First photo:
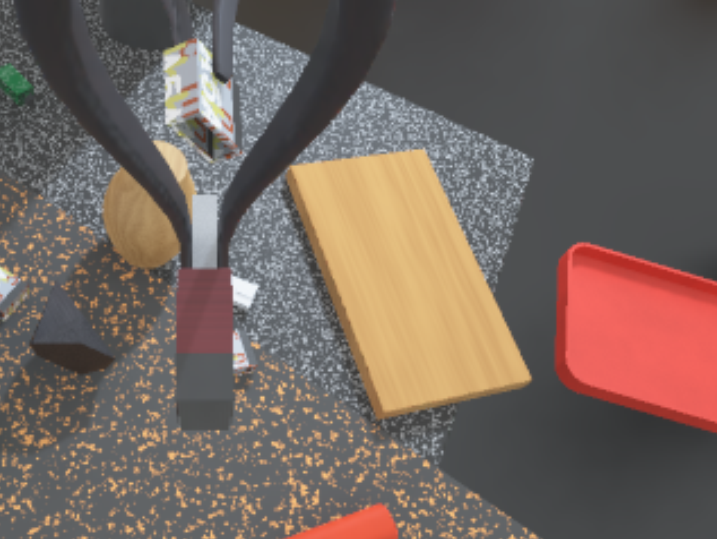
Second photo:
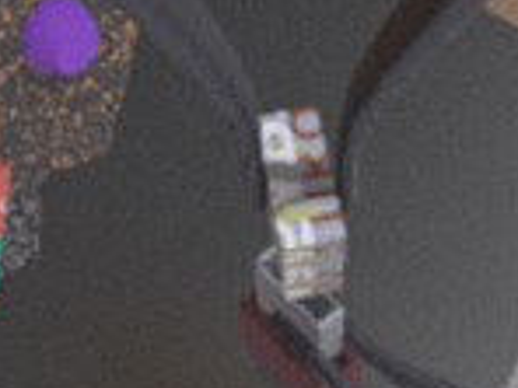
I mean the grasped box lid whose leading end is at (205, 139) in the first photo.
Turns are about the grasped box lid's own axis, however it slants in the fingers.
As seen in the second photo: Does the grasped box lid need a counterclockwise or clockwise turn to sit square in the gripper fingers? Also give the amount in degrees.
clockwise, 10.9°

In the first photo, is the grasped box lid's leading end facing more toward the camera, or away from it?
toward
